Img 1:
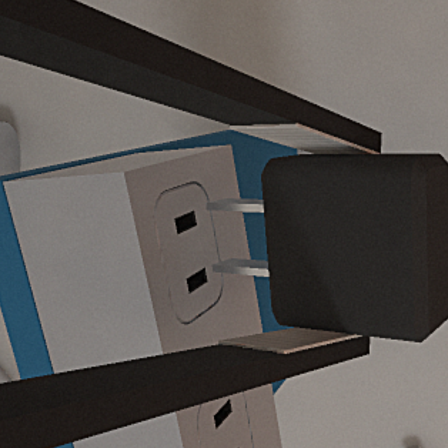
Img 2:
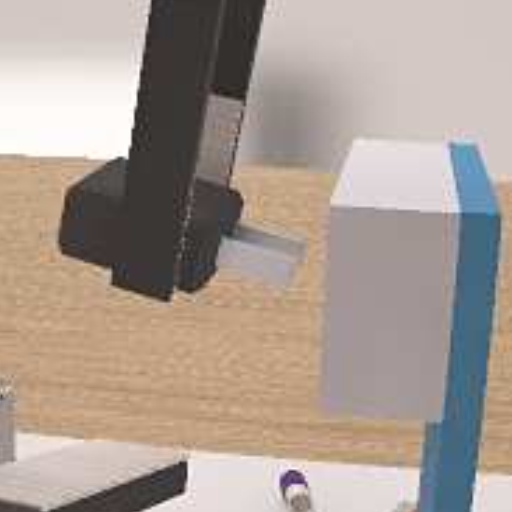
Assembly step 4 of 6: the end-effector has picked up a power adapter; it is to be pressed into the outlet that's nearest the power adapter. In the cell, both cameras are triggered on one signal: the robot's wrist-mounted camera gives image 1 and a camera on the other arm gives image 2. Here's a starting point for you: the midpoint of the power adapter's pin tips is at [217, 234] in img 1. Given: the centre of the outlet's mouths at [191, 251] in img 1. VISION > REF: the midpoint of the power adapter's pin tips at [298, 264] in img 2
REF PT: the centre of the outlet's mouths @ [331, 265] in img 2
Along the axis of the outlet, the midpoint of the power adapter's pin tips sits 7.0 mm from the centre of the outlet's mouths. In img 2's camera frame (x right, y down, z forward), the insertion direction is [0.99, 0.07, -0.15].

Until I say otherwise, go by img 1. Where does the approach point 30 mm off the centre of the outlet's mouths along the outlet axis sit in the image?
[327, 244]

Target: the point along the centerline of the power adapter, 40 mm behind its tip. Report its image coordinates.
[395, 245]

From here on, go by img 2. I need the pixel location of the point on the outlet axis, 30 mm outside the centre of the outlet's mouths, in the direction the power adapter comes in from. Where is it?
[194, 255]

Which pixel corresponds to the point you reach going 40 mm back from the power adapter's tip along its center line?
[121, 212]

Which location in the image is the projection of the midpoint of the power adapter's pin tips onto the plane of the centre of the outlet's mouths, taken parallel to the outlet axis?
[330, 266]

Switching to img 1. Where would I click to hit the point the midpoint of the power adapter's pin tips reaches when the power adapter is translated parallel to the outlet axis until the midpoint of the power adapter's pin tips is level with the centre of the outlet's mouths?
[187, 236]

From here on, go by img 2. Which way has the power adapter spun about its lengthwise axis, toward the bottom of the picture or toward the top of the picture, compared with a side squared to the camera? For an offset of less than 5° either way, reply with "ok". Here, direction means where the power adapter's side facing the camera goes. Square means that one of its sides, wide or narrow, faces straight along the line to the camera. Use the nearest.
Down

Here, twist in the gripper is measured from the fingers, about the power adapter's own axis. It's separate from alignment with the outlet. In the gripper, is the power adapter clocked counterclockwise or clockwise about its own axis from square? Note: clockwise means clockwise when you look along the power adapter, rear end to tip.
Counterclockwise

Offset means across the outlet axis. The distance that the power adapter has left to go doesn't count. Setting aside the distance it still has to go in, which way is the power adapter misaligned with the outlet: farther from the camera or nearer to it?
Nearer

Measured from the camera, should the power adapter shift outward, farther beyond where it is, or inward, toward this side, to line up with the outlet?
Outward

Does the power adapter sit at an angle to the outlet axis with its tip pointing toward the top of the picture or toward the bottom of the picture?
Down

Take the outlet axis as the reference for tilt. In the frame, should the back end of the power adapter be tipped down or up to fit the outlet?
down

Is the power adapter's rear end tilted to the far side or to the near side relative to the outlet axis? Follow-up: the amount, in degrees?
Near side, 0.5°

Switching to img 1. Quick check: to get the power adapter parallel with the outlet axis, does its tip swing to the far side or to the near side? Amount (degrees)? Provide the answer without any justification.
Near side, 11.3°
